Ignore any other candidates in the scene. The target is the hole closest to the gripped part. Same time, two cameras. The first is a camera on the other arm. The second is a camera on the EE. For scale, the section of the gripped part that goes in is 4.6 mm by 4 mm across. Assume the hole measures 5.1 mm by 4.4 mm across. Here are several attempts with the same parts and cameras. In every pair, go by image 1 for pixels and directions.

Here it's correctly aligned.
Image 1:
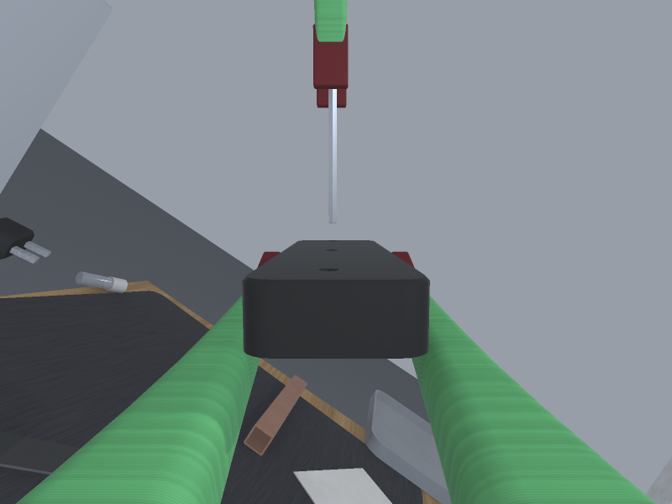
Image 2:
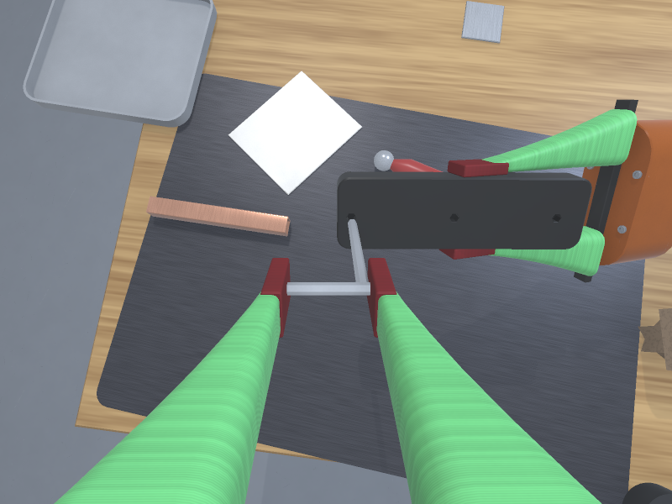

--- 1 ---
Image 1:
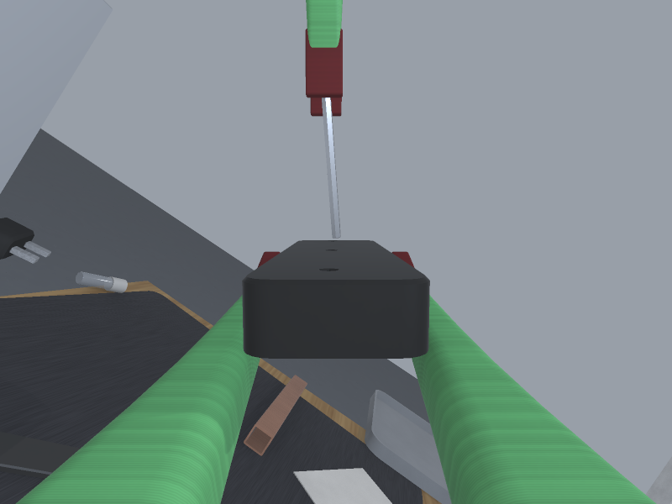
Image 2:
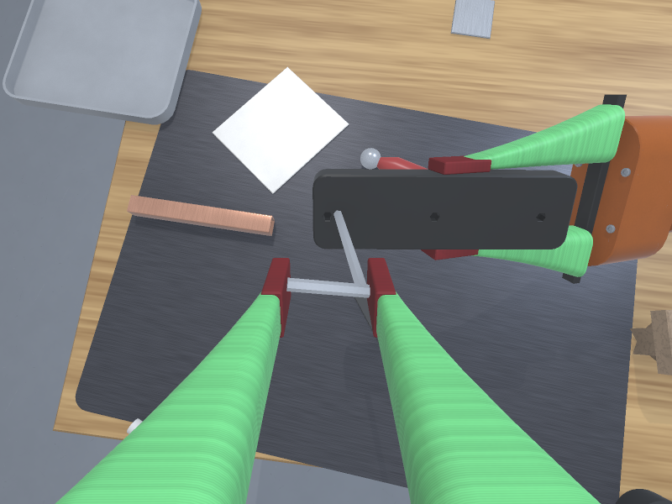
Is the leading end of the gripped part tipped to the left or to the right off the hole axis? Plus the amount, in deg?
Right, 4°
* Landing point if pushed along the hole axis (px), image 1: (336, 241)

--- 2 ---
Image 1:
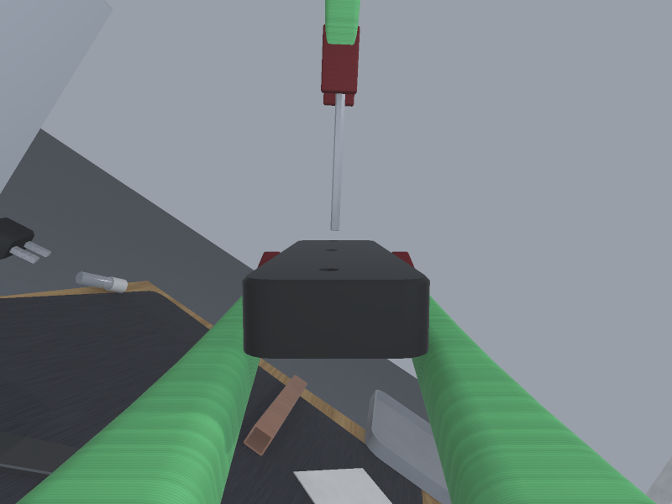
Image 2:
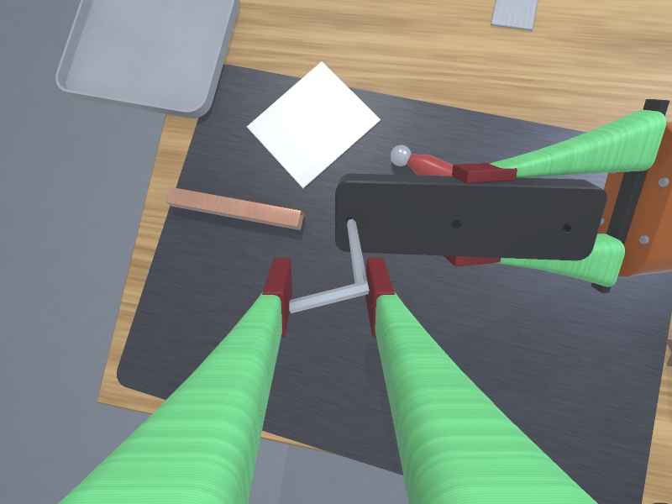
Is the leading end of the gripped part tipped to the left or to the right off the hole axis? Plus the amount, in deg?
Left, 2°
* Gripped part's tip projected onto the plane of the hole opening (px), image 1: (334, 241)

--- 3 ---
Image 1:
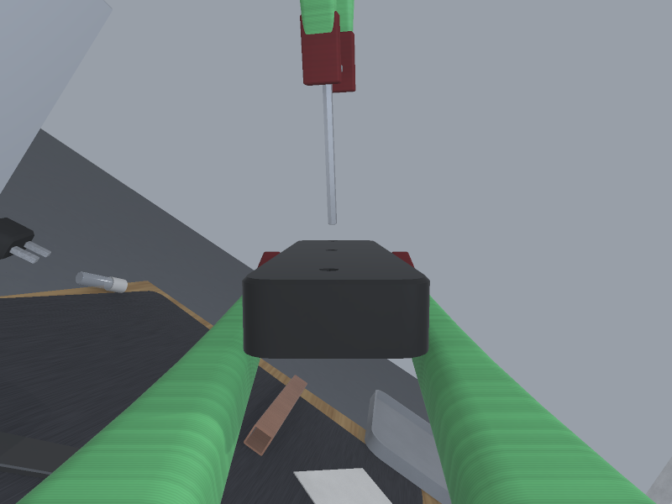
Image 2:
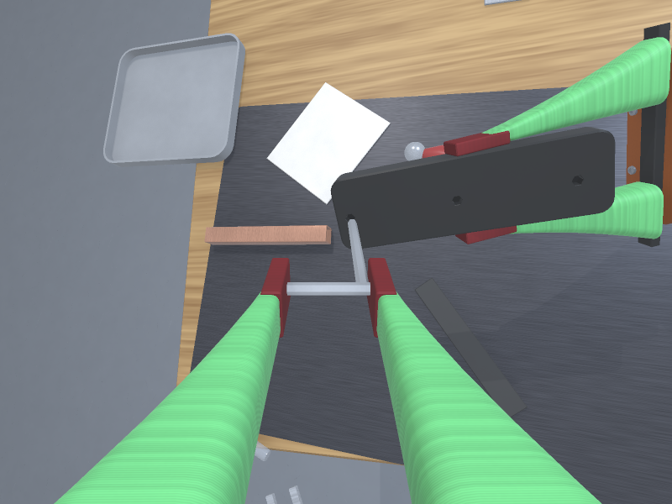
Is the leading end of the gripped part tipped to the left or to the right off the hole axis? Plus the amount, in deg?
Right, 2°
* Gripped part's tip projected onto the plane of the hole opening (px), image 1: (332, 241)

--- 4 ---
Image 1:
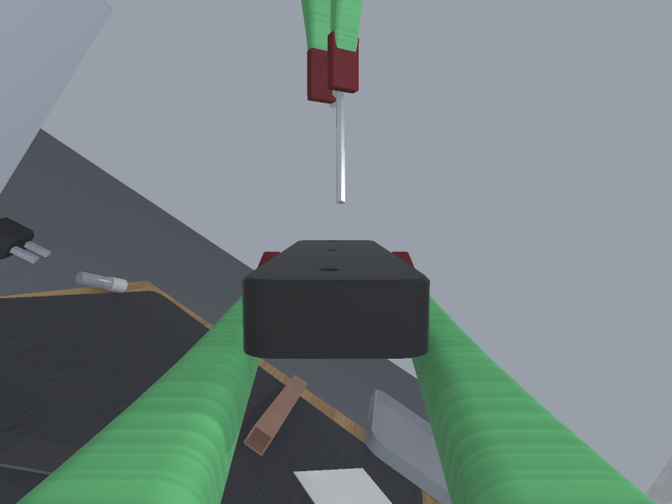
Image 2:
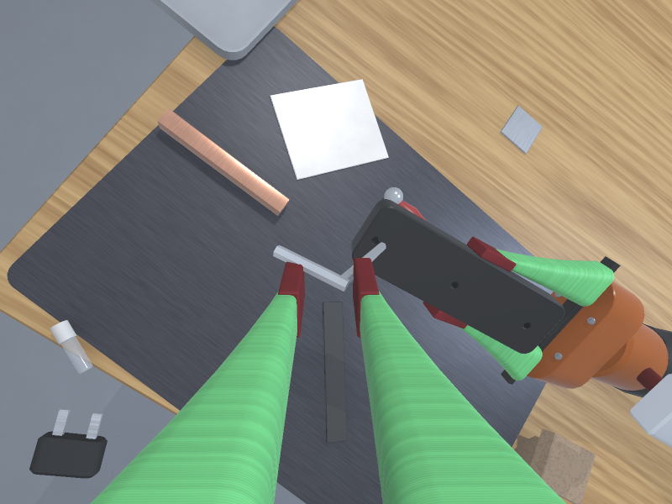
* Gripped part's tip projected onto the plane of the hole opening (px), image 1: (340, 240)

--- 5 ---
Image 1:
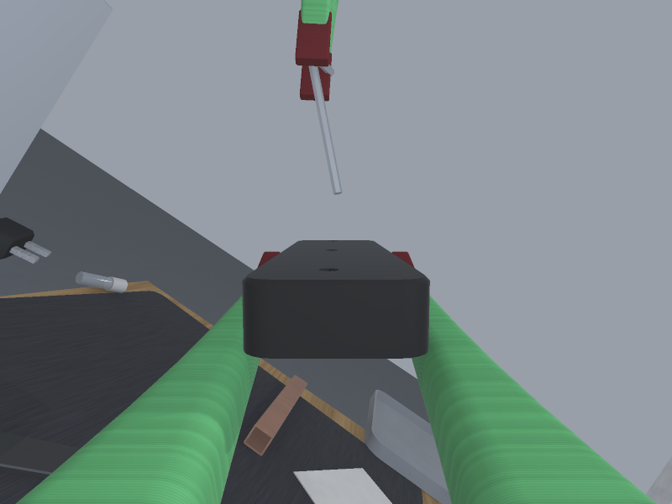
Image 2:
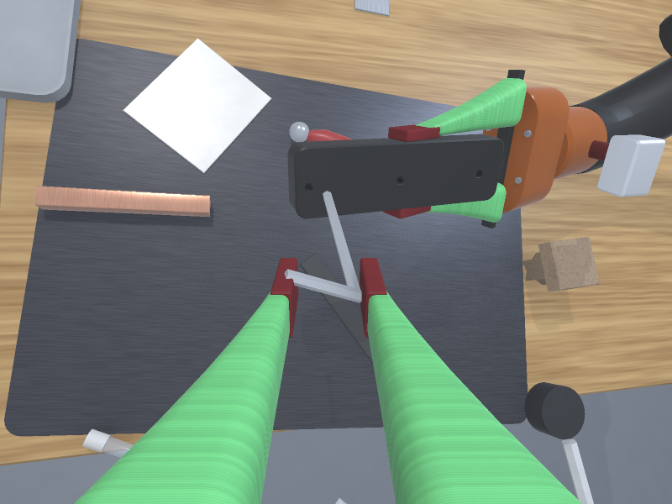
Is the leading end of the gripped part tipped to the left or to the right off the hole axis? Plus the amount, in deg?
Right, 11°
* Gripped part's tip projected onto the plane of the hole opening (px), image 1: (337, 241)
